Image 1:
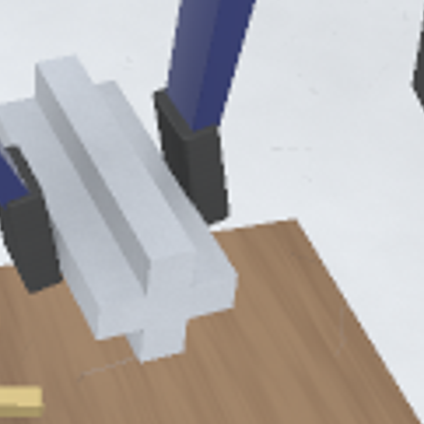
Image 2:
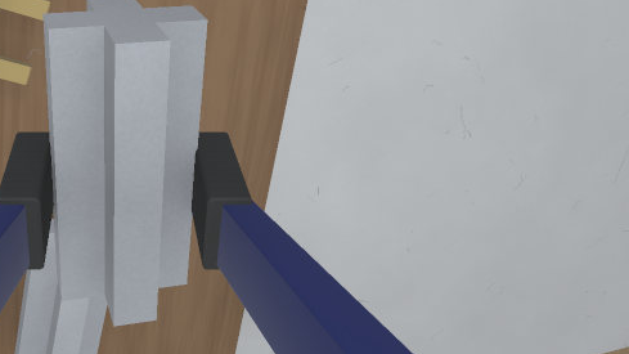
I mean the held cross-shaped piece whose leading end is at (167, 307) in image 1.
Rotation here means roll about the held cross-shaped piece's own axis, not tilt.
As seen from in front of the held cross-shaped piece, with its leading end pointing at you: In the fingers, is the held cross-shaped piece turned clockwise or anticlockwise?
Clockwise
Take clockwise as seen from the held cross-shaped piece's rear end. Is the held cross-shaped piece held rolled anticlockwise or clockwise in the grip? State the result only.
Anticlockwise
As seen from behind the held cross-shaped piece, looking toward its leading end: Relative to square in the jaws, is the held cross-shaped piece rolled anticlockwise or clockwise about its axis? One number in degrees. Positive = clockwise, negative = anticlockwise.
-11
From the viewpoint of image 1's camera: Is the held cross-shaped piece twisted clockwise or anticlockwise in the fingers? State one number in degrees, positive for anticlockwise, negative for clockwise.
-11
